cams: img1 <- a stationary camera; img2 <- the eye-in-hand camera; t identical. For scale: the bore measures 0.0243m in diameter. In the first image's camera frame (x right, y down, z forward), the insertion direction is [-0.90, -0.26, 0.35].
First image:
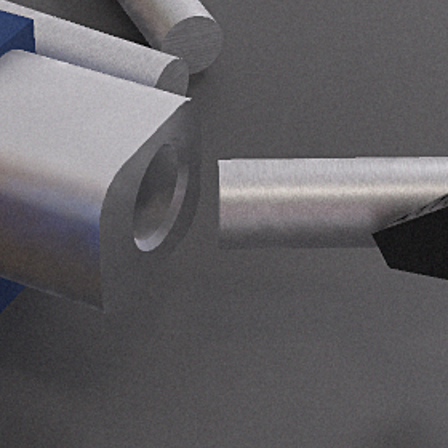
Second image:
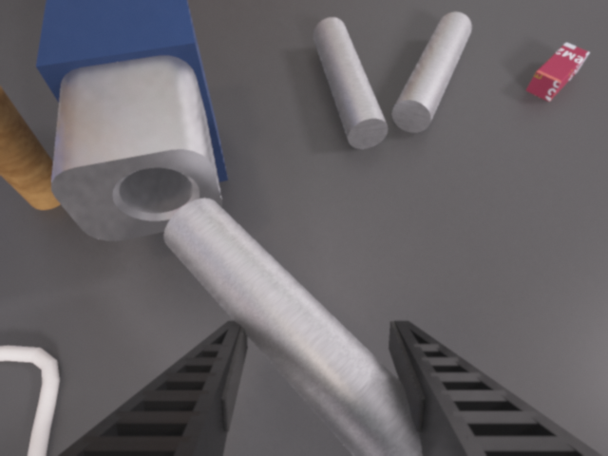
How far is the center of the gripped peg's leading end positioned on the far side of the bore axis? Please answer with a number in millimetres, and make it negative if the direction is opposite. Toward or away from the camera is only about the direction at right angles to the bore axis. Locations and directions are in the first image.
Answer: 11.0

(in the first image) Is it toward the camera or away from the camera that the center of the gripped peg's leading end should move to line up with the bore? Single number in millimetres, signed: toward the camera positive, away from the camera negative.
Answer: 11.0

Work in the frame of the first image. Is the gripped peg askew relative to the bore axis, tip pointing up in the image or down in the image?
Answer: Down

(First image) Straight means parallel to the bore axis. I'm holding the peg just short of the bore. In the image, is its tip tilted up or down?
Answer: Down

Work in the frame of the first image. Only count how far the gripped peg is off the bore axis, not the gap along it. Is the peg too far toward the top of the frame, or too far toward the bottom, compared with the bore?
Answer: Too far toward the top

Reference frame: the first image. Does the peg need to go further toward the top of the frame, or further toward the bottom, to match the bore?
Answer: Further toward the bottom

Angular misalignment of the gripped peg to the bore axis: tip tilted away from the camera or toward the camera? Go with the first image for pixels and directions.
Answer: Toward

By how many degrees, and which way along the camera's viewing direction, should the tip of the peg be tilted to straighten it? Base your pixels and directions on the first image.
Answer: 23° away from the camera
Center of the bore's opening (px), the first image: (161, 194)
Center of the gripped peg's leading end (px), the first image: (218, 204)
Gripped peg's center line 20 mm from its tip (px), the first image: (300, 203)
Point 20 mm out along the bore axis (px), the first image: (236, 218)
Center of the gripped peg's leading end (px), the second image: (192, 224)
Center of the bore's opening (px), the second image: (157, 196)
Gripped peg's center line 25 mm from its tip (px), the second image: (237, 271)
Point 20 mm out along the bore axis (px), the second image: (161, 244)
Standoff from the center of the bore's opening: 10.5 mm
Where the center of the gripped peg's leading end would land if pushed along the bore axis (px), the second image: (189, 200)
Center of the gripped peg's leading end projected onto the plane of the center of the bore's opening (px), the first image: (180, 192)

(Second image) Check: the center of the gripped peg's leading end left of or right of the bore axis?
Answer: Right
